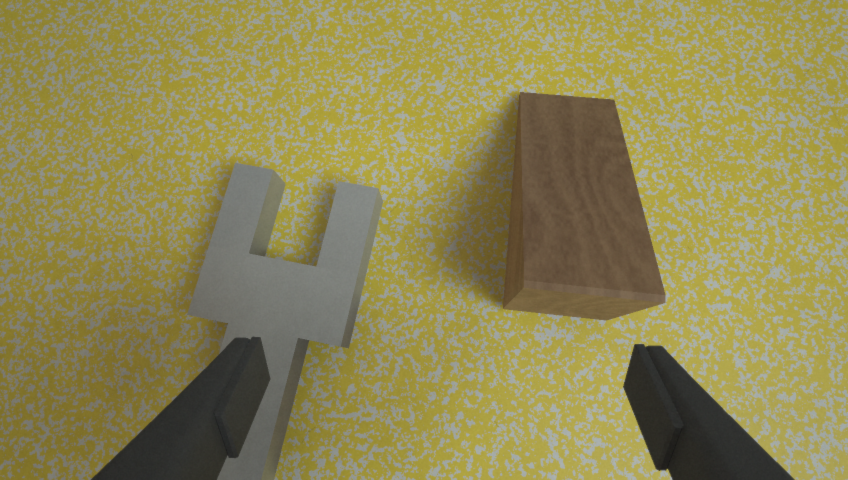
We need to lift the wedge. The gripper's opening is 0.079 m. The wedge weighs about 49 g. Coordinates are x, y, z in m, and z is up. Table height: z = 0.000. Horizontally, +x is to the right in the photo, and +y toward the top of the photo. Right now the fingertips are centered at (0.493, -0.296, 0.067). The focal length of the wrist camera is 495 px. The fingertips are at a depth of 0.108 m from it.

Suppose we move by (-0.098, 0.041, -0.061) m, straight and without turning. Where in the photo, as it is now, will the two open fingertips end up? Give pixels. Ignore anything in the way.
(70, 248) and (281, 251)

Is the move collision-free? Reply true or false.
false

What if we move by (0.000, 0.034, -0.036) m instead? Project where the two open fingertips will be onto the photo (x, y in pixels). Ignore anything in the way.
(315, 247) and (573, 250)
